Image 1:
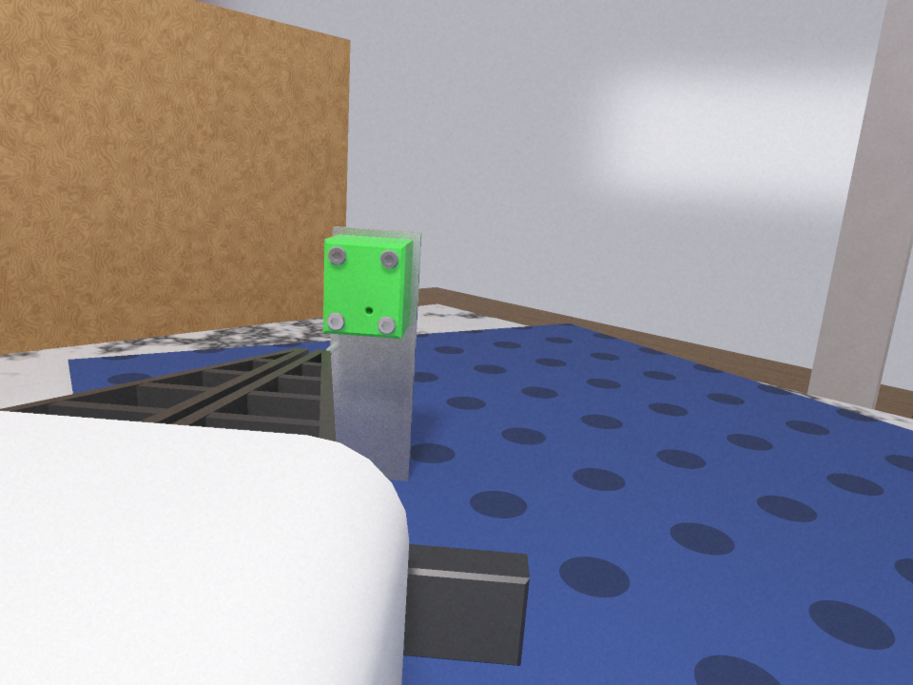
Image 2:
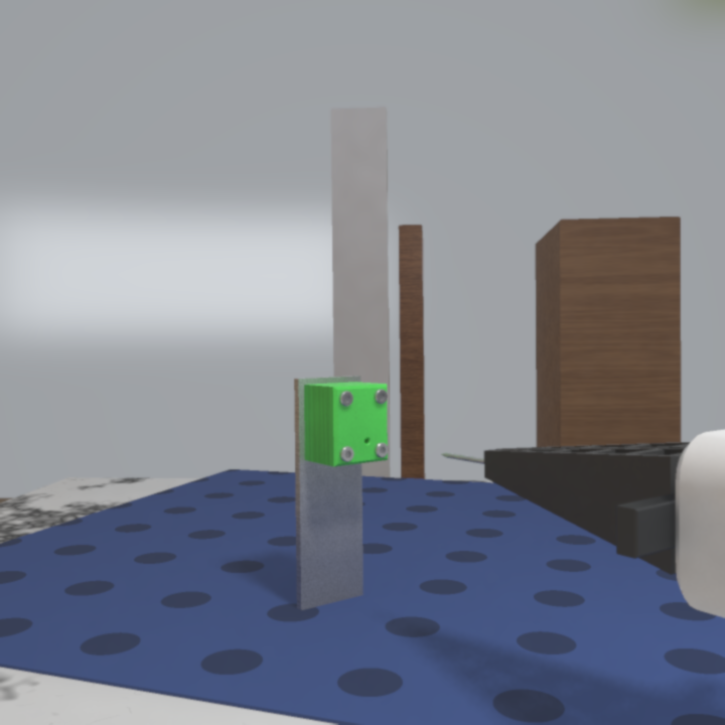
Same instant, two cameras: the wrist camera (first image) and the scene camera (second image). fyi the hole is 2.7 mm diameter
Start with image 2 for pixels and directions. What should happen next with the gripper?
It's lined up and straight, so push it straight in.

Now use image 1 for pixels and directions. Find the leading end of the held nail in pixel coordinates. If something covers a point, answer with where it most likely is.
[338, 342]

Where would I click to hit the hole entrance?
[368, 311]

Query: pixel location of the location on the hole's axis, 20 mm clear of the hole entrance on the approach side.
[358, 321]

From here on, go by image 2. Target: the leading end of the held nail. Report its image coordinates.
[441, 454]

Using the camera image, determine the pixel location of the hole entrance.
[367, 441]

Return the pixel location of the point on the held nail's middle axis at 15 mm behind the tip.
[467, 458]

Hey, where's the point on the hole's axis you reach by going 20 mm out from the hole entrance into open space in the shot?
[394, 445]

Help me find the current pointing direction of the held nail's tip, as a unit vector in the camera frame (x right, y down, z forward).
[-0.58, -0.01, 0.81]

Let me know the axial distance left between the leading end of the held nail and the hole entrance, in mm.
51

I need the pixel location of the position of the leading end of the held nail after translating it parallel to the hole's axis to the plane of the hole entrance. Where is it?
[367, 441]

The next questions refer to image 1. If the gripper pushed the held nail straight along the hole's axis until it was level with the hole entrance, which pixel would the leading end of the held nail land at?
[368, 311]
